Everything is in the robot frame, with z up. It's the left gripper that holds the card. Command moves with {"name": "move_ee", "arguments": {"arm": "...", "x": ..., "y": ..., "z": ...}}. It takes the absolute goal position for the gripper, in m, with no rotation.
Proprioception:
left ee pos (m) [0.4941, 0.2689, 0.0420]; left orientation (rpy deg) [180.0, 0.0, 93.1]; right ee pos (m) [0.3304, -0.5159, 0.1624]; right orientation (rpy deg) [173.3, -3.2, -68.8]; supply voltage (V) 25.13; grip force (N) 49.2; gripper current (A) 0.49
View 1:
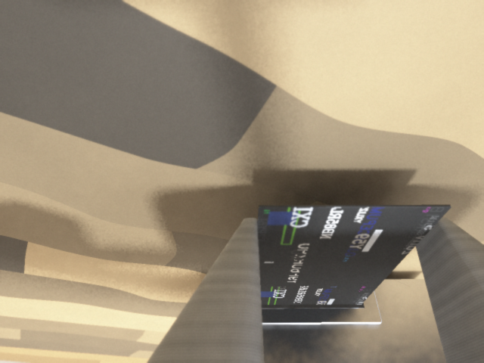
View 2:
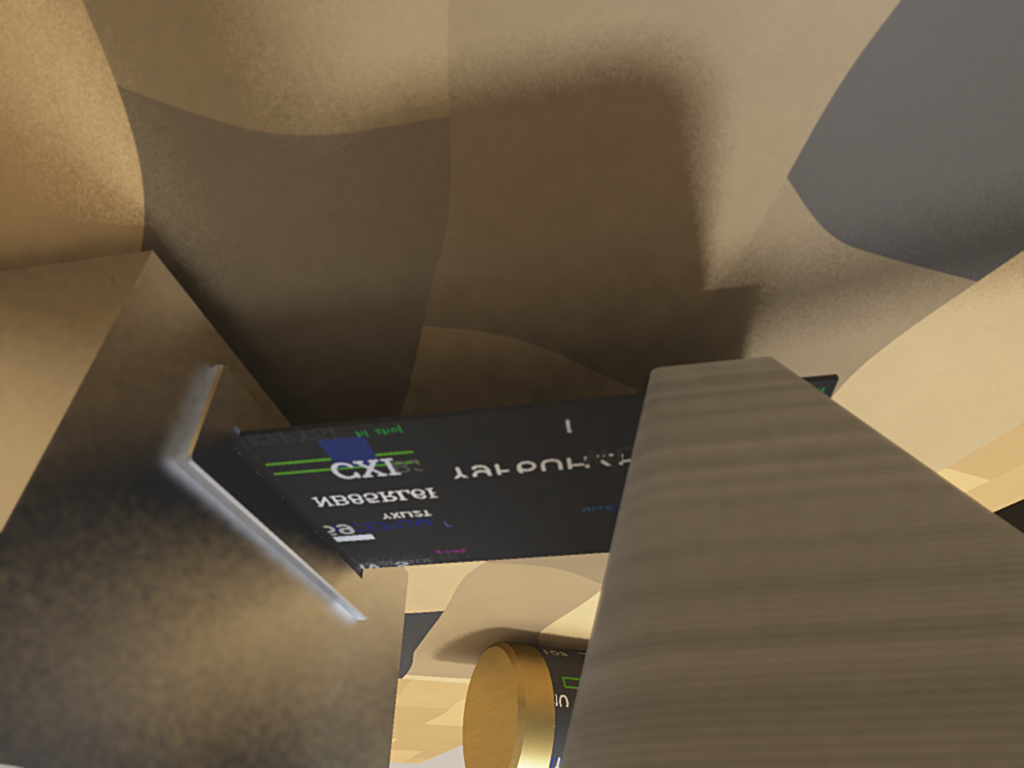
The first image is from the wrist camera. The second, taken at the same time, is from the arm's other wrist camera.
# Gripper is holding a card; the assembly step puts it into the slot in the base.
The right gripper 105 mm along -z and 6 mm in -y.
{"name": "move_ee", "arguments": {"arm": "right", "x": 0.3304, "y": -0.5219, "z": 0.0574}}
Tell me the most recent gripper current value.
0.49 A
